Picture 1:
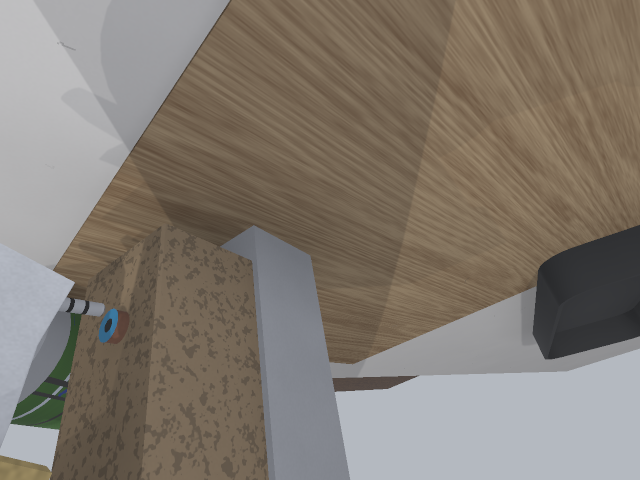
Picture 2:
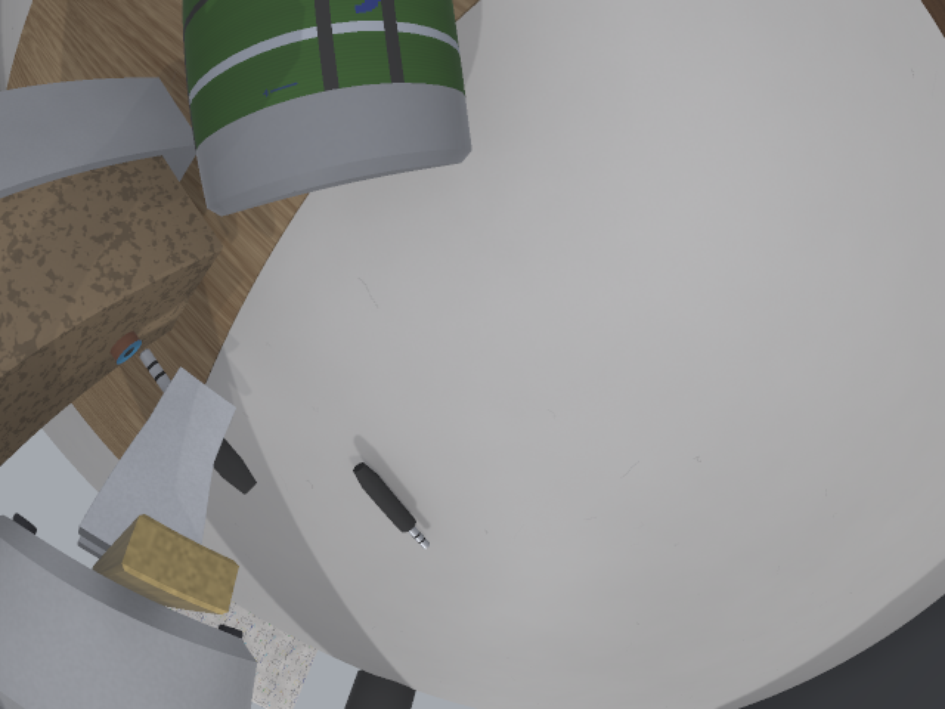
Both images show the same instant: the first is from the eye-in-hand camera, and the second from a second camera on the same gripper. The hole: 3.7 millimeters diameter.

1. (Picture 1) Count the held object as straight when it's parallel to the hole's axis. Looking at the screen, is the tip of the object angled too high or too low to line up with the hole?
Too high
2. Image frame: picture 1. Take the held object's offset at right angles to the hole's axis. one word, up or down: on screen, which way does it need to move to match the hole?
down
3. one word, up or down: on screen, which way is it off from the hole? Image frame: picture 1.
up
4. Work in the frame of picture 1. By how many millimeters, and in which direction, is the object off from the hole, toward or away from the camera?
1.4 mm away from the camera
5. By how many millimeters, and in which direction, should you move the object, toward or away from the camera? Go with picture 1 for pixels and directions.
1.4 mm toward the camera
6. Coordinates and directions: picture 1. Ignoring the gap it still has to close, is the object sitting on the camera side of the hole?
No
